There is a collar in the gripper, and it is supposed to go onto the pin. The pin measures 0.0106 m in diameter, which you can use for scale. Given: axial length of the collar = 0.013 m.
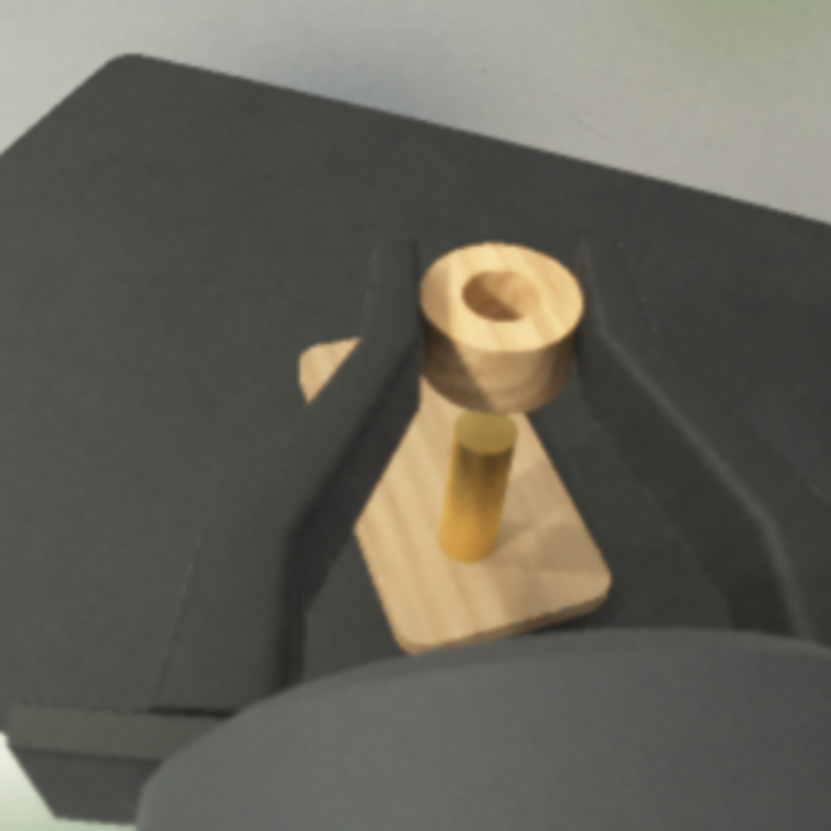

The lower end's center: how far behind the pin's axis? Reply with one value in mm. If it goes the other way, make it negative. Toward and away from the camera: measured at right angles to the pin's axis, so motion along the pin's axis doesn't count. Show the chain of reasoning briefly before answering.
Lower end at [494, 360], pin at [485, 429]
Gap along the axis ≈ 13.5 mm
Pushed straight on, it lands at [485, 417]
Its miss has a component of 11.4 px away from the viewer
Scale that way ≈ 4.49 px/mm
Offset = 11.4 / 4.49 = 2.5 mm
So: 2.5
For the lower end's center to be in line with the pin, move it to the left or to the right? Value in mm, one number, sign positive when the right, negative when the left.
0.5
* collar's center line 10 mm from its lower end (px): [499, 312]
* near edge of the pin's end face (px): [481, 453]
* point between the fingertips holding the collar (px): [496, 280]
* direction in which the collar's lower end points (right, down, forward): [-0.01, 0.81, 0.59]
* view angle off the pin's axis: 42 deg
